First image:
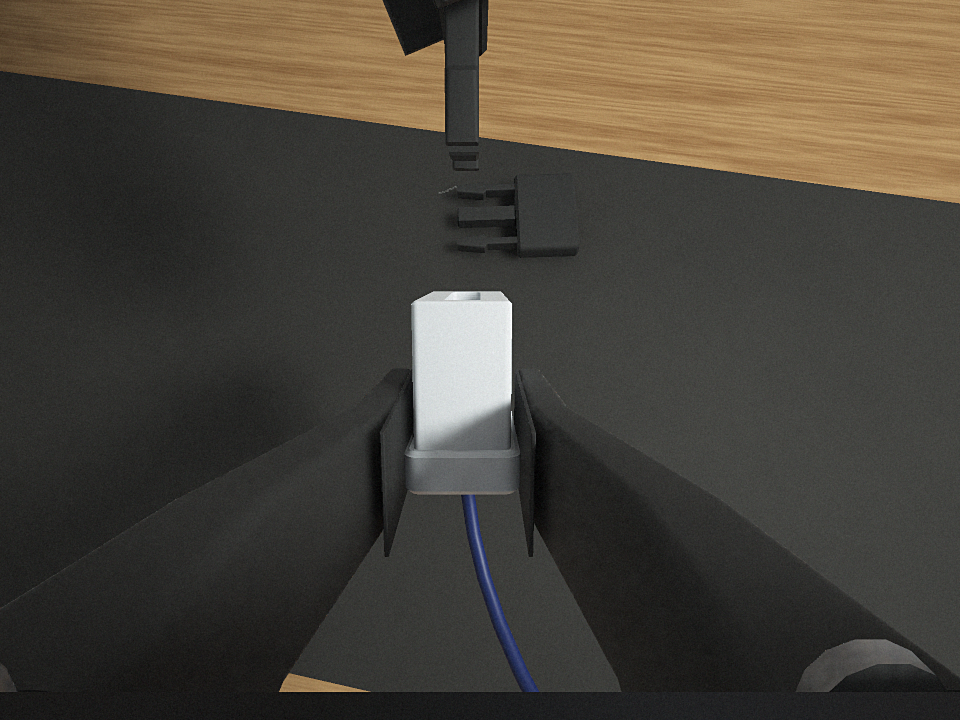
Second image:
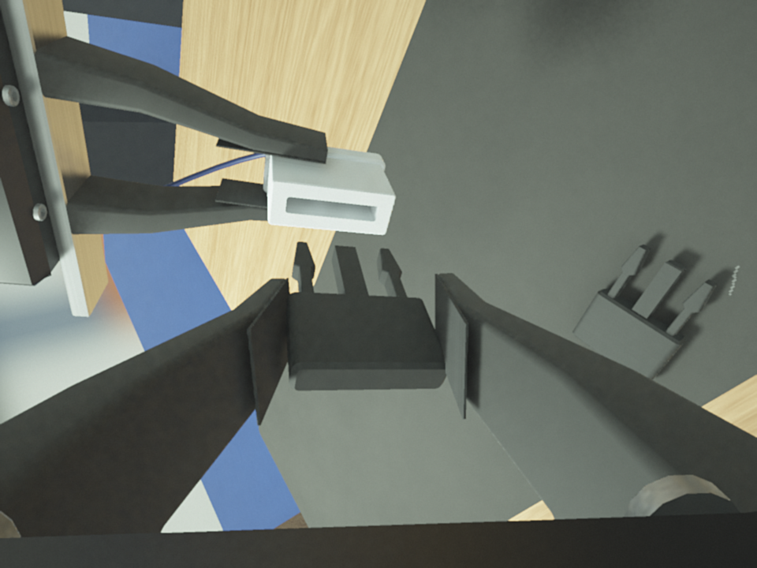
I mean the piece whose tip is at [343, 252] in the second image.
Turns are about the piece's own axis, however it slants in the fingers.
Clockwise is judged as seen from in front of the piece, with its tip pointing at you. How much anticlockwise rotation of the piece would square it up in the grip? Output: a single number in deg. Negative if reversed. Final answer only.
-14
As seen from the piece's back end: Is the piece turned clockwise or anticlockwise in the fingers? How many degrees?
clockwise, 14°
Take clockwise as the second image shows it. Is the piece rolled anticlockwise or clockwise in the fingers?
clockwise
